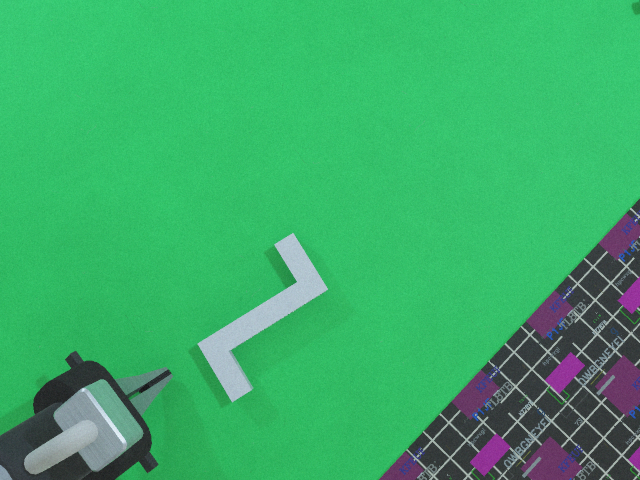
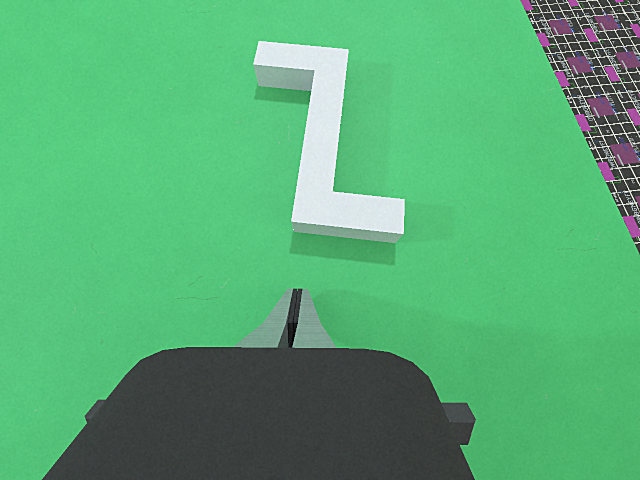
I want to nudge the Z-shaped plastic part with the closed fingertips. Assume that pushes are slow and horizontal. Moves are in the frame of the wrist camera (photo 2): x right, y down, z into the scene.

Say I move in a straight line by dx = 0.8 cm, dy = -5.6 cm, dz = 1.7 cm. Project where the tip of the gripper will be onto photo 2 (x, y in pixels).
[315, 192]

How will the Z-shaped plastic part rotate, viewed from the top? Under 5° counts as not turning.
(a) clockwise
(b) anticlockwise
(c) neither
c
